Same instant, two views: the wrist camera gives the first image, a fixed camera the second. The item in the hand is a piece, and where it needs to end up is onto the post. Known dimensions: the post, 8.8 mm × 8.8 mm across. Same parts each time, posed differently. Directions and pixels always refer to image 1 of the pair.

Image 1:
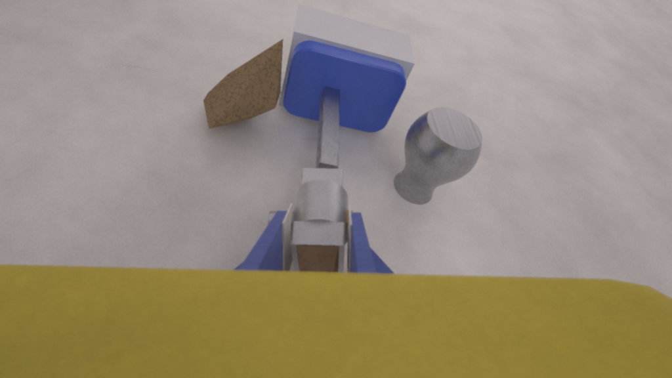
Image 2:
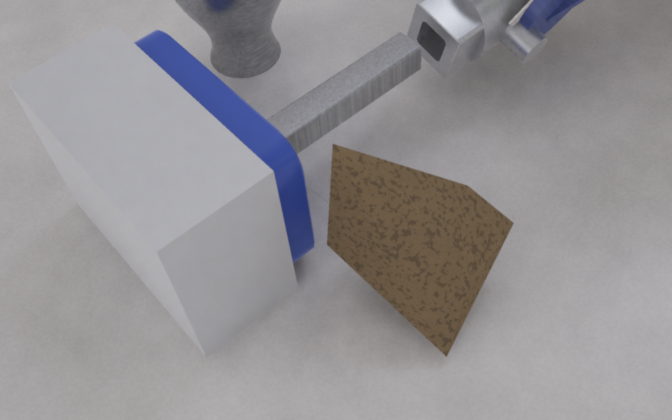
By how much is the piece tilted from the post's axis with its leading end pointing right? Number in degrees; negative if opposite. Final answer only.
0

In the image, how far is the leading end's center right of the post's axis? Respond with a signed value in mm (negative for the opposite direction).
-1

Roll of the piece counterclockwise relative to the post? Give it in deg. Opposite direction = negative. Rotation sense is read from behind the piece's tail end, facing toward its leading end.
15

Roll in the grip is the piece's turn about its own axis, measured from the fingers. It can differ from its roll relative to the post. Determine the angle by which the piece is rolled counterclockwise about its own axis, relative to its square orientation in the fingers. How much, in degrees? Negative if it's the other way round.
0

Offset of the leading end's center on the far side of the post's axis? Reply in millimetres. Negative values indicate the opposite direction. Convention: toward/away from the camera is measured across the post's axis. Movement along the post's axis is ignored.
0
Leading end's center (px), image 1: [322, 181]
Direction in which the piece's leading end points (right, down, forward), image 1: [0.02, -0.77, 0.64]
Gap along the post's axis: 7 mm

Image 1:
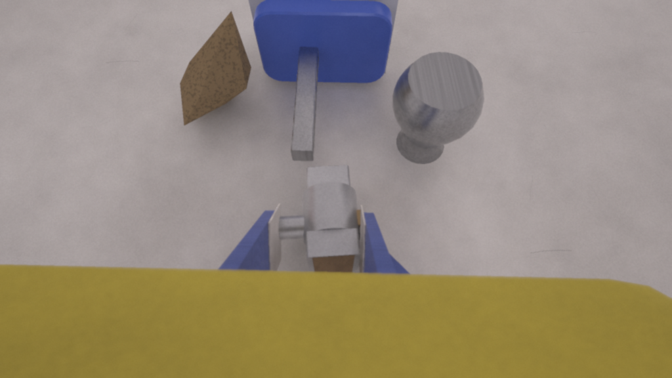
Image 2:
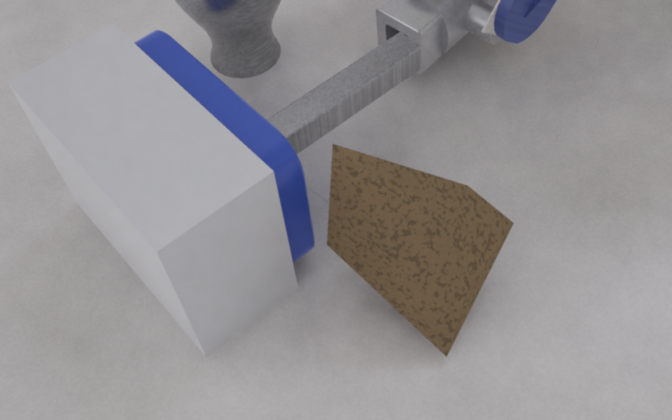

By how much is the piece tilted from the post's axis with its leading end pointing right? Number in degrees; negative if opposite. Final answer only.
-5

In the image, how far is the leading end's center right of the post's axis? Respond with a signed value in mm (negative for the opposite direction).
11

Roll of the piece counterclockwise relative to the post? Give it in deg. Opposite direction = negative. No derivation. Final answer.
0

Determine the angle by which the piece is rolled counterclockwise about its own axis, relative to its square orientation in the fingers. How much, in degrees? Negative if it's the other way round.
0

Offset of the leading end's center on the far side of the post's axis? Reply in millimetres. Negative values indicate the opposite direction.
6
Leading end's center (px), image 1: [327, 175]
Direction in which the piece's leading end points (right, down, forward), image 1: [-0.06, -0.88, 0.47]
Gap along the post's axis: 5 mm

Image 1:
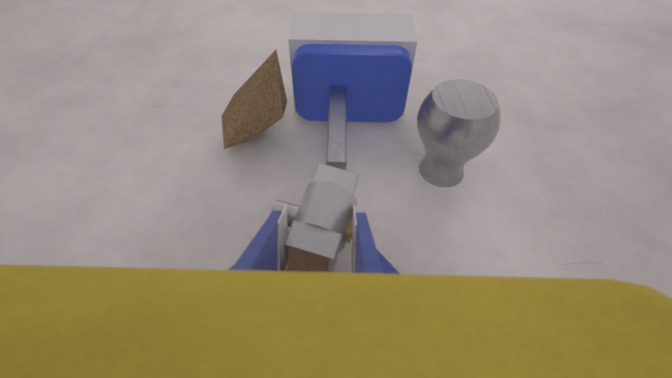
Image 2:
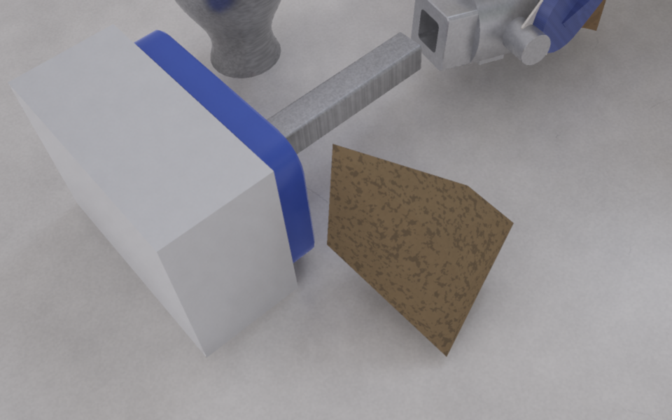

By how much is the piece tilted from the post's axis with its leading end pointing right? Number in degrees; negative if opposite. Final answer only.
15

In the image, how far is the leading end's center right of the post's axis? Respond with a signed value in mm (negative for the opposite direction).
1

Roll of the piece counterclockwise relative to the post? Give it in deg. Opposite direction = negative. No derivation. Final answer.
-4

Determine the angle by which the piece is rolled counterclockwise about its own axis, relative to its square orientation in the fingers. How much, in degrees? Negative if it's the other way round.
-3

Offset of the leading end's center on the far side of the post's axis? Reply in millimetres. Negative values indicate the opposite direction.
-2
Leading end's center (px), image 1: [337, 178]
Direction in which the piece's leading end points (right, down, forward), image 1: [0.28, -0.82, 0.50]
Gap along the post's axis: 8 mm

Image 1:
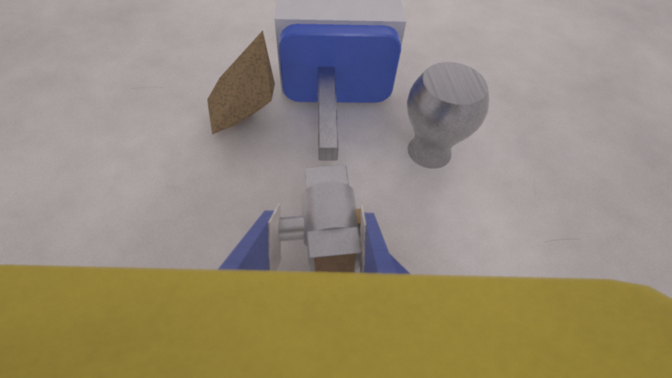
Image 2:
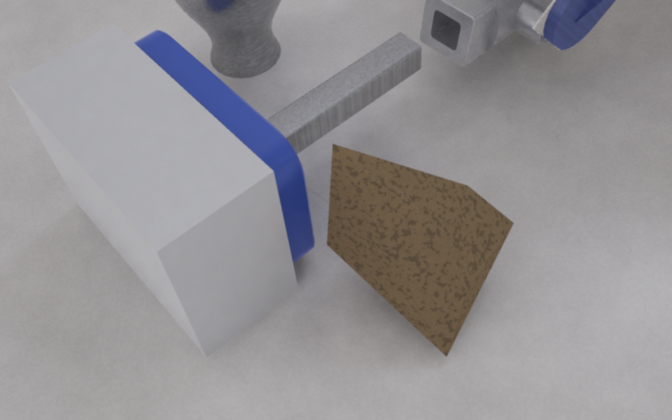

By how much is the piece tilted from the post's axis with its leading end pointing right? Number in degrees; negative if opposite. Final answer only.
-4

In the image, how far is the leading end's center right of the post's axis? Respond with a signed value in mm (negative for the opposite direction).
-1

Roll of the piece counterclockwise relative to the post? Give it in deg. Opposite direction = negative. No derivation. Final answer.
2

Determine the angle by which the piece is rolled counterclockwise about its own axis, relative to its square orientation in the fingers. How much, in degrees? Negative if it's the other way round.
-1

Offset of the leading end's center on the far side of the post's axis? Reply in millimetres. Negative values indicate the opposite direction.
-1
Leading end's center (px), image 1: [325, 176]
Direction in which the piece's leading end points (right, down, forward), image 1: [-0.10, -0.88, 0.47]
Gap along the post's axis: 12 mm

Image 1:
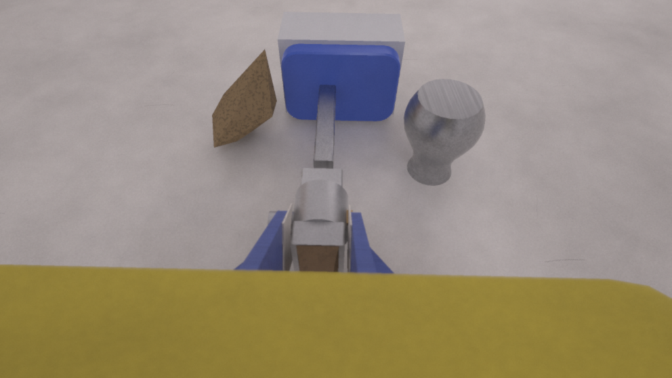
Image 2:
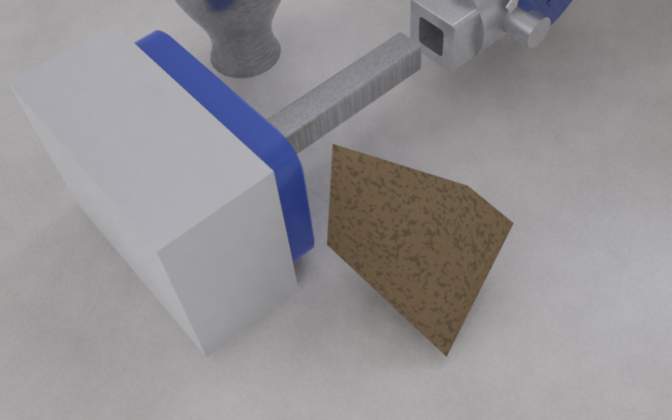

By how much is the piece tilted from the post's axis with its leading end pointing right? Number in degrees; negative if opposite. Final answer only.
0

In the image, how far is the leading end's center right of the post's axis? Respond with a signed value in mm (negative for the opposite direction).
0

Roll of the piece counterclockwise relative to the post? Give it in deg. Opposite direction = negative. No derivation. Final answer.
0

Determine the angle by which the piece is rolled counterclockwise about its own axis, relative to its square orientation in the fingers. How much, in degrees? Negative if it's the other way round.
0

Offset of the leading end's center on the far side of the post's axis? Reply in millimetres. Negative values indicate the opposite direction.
0
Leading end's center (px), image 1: [322, 181]
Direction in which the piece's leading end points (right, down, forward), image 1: [0.02, -0.77, 0.64]
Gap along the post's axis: 8 mm

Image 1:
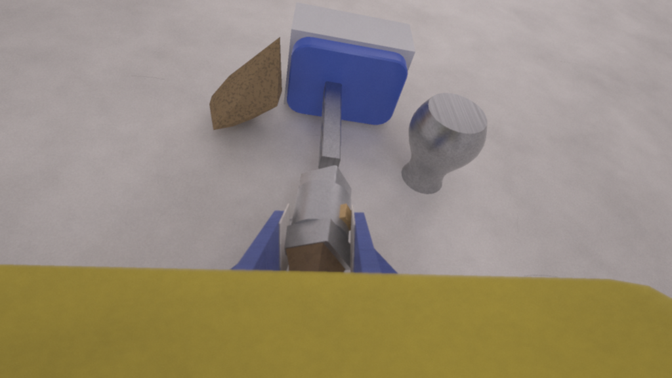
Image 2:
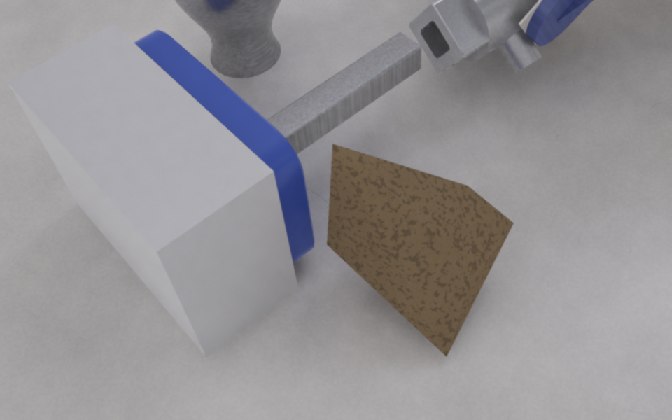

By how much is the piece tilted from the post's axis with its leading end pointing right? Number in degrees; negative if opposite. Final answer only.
4

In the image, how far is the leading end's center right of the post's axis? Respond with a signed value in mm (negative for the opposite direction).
-1

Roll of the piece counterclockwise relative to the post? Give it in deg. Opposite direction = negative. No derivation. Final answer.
35

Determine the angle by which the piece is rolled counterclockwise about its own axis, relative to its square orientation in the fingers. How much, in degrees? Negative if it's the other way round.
25

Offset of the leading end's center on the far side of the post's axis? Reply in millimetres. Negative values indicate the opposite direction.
1
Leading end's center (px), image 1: [326, 181]
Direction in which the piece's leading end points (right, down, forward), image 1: [0.09, -0.76, 0.64]
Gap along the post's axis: 9 mm
